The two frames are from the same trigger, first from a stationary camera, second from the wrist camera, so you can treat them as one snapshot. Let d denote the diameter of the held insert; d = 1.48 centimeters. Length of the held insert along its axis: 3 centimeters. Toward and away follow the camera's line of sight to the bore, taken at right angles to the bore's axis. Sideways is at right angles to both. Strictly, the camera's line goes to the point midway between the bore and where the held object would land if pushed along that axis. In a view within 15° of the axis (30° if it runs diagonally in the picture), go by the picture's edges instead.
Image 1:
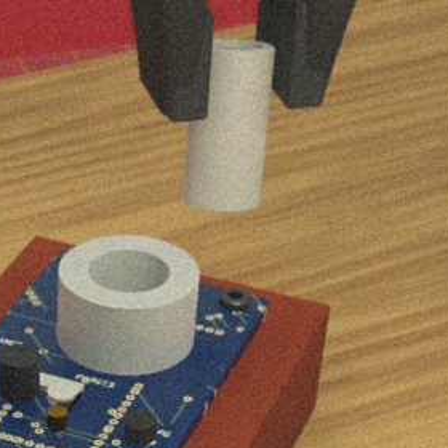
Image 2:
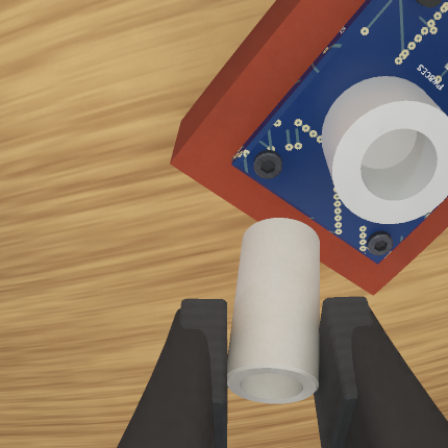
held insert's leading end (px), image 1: [220, 201]
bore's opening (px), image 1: [128, 270]
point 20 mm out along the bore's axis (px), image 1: [134, 173]
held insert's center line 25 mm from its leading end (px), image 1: [232, 69]
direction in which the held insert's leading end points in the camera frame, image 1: [-0.03, 0.92, 0.39]
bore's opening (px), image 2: [399, 165]
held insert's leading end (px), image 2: [280, 244]
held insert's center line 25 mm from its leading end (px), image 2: [273, 361]
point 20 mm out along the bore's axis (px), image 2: [432, 224]
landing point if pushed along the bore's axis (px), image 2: [279, 232]
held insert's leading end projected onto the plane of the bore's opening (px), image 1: [218, 219]
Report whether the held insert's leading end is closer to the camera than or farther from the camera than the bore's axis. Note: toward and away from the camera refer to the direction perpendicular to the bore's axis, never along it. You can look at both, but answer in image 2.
farther
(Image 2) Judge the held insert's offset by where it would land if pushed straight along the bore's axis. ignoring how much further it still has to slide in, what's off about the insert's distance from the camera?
it's too far
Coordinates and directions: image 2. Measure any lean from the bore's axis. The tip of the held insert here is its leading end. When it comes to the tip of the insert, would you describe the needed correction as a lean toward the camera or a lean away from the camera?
Away
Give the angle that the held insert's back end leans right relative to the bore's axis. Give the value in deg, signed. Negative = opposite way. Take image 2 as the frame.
-10
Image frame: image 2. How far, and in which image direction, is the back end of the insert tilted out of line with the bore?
10° to the left
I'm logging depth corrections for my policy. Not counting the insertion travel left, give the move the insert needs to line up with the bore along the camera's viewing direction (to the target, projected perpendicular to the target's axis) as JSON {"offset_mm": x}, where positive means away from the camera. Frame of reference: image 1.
{"offset_mm": -21}
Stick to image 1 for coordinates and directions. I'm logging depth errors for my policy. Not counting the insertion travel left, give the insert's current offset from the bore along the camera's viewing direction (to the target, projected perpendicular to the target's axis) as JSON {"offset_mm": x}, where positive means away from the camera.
{"offset_mm": 21}
